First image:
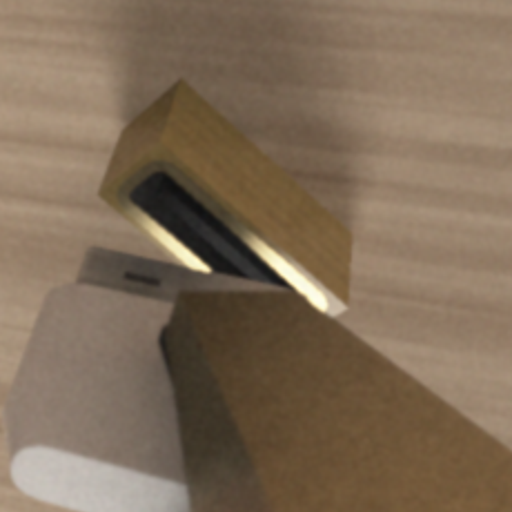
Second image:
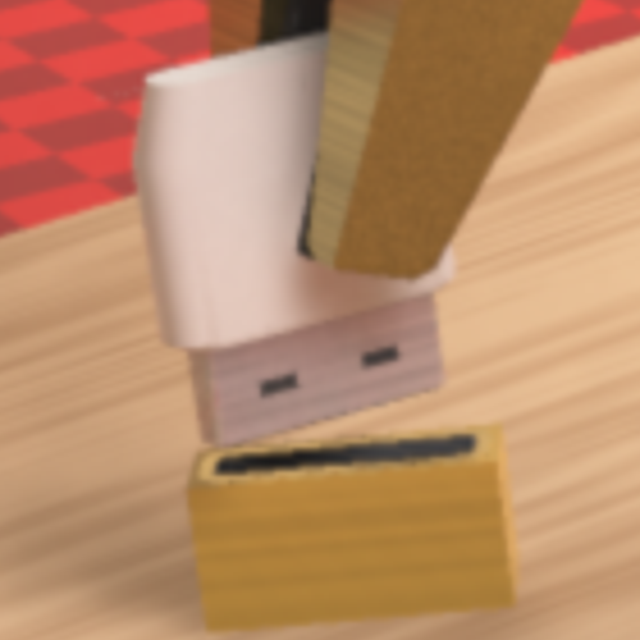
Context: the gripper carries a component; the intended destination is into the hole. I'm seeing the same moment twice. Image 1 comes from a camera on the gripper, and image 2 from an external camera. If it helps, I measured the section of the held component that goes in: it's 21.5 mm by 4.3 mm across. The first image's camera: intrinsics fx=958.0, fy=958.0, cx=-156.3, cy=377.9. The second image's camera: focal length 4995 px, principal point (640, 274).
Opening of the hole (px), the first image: (221, 250)
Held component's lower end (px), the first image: (190, 284)
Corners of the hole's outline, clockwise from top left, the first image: (124, 195), (160, 166), (318, 305), (277, 328)
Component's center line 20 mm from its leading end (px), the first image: (166, 415)
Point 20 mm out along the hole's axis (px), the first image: (193, 383)
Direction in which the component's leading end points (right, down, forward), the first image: [0.35, -0.62, 0.70]
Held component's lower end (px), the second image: (324, 413)
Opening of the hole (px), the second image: (345, 455)
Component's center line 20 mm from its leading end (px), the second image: (291, 180)
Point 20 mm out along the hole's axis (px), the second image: (315, 229)
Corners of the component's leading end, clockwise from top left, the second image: (197, 441), (426, 377), (450, 387), (220, 451)
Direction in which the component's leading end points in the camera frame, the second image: [0.12, 0.96, 0.26]
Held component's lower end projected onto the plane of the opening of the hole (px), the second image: (332, 466)
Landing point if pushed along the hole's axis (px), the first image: (197, 257)
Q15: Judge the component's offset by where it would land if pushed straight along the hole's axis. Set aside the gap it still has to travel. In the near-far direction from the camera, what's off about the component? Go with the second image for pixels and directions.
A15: It's too near the camera.
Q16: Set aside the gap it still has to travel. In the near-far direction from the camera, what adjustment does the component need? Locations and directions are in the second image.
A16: Move it farther from the camera.
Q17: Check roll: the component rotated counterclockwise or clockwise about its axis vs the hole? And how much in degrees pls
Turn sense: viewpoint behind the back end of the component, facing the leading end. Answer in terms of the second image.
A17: Counterclockwise, 33 degrees
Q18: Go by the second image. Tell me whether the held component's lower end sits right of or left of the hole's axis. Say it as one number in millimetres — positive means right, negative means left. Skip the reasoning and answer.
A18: -1.2
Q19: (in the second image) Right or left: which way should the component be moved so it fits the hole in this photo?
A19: right
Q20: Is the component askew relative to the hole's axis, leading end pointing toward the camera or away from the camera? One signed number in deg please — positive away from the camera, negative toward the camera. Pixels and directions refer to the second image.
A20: -4
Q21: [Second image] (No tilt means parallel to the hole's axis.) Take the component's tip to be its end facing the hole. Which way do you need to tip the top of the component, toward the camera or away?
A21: toward
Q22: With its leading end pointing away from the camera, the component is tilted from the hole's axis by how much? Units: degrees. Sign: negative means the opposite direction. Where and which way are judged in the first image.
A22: 4
